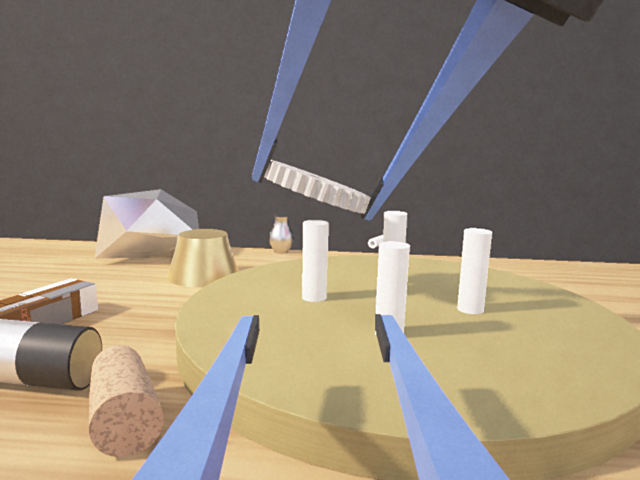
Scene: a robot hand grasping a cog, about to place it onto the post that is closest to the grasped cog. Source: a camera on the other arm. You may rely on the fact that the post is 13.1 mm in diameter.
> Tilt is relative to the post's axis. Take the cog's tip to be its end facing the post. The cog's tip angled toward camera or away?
toward
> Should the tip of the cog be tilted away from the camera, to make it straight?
Yes
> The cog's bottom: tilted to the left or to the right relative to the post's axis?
left
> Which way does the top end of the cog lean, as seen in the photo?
Right
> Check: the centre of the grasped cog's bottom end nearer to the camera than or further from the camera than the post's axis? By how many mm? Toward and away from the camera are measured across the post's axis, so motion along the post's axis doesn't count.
Can't tell exactly from this view: probably between 8 mm nearer and 4 mm further. A closer look or another angle would help.
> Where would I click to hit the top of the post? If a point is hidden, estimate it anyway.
[316, 222]
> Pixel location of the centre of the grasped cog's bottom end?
[314, 194]
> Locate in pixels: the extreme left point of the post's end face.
[303, 222]
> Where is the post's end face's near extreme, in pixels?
[316, 225]
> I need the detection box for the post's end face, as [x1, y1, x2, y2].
[303, 220, 328, 225]
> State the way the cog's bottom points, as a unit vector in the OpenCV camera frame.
[-0.34, 0.93, 0.16]
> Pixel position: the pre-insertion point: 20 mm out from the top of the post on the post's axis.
[317, 184]
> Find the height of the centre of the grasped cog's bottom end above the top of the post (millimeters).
15 mm
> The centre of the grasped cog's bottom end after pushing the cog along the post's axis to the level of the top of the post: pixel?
[313, 221]
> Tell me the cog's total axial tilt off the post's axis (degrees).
19 degrees
